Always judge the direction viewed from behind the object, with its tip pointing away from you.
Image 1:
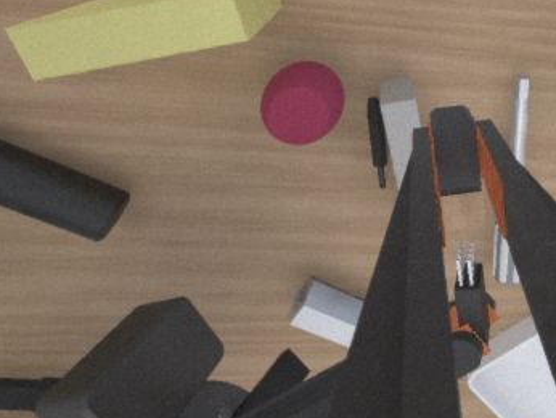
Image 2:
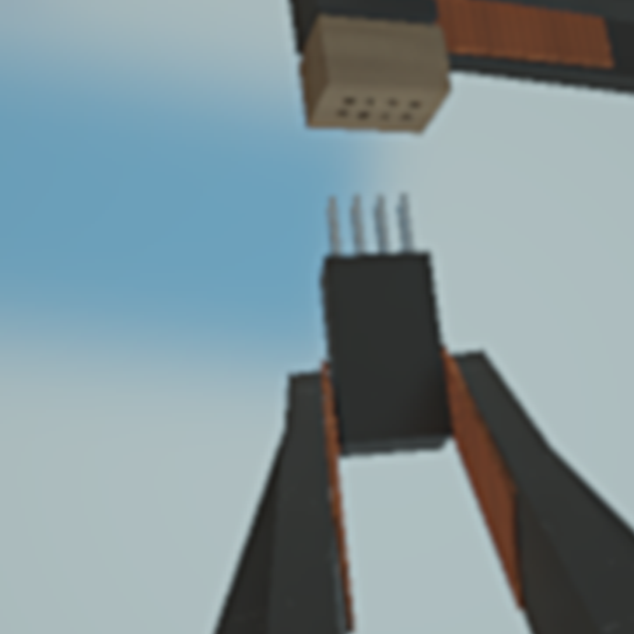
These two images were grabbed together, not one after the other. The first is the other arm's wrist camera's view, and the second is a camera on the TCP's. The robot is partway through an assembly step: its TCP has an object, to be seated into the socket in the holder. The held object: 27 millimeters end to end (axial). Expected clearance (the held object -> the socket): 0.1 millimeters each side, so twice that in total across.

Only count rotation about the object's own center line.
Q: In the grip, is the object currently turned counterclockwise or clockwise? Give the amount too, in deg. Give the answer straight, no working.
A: 8° clockwise
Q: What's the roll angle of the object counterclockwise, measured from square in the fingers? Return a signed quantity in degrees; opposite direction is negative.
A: -8
